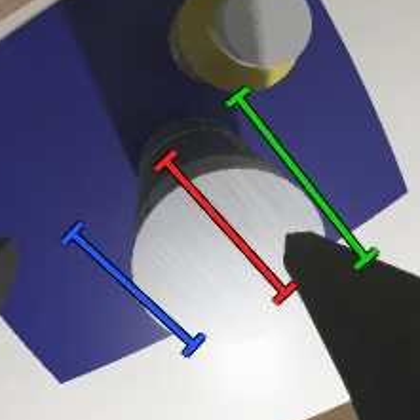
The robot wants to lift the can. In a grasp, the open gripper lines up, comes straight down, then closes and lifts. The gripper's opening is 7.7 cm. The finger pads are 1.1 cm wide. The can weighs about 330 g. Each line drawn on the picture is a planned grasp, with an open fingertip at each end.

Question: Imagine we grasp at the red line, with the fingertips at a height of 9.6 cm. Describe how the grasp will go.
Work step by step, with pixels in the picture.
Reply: Open fingertips: (165, 160) and (285, 293)
Way in: clear.
The fingers overlap it by 2.6 cm from their tips.
Width at the pads: 6.5 cm
Once gripped, the pads press on it head-on.
Weight: about 330 g
Center of mass: (208, 205), 0.3 cm horizontally from the middle of where it's gripped
The pads can hold that.
Answer: It's held firmly, and lifts cleanly.
